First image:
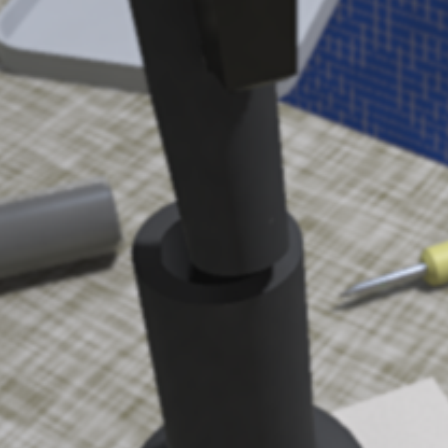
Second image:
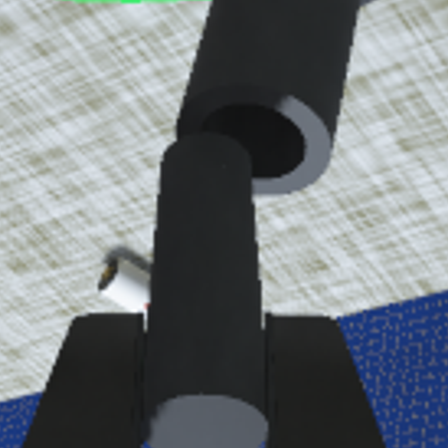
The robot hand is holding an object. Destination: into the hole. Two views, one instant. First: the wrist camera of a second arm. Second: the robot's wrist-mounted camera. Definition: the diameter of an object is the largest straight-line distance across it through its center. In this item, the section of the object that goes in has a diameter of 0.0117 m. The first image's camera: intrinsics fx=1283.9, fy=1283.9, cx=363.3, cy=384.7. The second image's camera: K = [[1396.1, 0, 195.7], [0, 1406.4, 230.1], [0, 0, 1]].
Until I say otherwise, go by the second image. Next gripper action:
Swing the object's rear end 11 degrees to the left, pivoting on its tip. Move the object 5 mm to the right and 2 mm toward the viewer. Then slide it straight in.
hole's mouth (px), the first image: (217, 245)
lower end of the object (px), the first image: (239, 248)
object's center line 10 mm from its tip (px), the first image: (224, 158)
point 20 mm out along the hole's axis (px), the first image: (196, 81)
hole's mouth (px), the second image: (253, 142)
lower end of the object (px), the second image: (205, 163)
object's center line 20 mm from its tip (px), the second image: (205, 307)
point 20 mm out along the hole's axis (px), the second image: (219, 281)
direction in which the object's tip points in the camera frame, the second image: [0.01, -0.77, 0.64]
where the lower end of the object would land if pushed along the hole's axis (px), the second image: (211, 143)
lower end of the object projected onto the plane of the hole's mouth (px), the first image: (242, 271)
